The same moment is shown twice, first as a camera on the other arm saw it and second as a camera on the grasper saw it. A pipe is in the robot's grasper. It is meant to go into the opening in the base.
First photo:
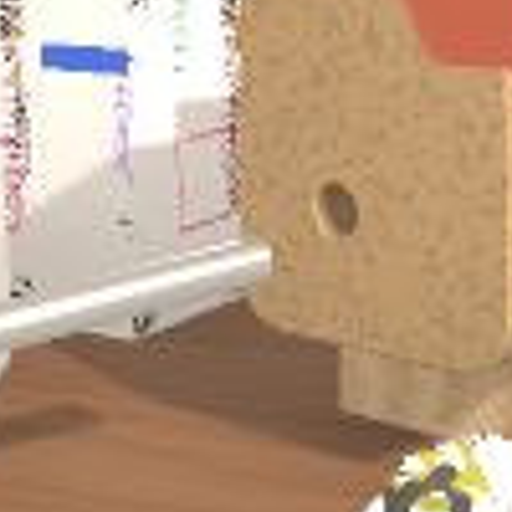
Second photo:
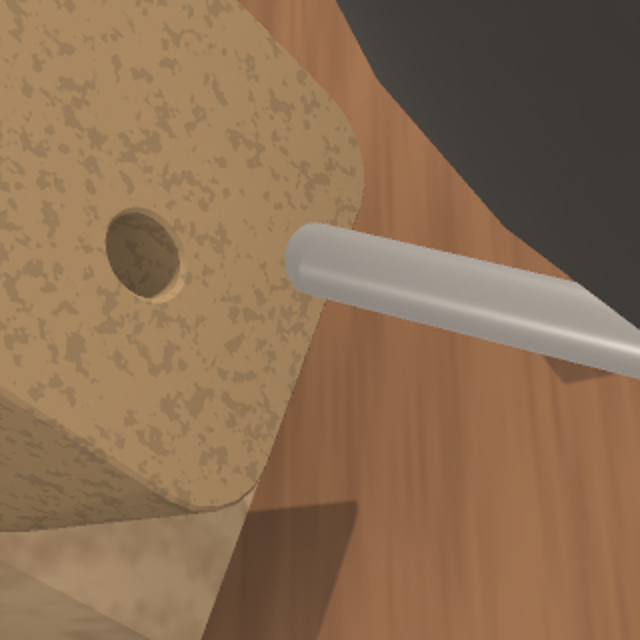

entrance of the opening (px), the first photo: (334, 211)
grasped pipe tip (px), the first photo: (260, 258)
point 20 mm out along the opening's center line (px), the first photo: (245, 234)
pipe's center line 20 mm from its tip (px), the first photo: (138, 290)
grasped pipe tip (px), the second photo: (314, 259)
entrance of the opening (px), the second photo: (147, 255)
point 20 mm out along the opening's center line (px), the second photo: (310, 225)
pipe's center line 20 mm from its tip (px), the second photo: (474, 297)
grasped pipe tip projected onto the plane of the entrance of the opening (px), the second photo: (181, 282)
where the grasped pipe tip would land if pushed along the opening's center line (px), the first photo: (335, 238)

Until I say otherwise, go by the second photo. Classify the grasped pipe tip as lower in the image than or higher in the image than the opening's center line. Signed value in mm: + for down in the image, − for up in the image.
3

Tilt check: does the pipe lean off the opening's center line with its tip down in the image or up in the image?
up

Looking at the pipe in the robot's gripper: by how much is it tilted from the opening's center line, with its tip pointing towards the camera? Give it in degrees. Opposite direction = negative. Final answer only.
-9.2

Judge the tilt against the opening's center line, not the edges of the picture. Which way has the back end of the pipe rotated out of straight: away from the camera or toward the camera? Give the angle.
Toward the camera, 9.2°

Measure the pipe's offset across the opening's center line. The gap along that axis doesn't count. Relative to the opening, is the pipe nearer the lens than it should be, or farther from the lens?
Farther
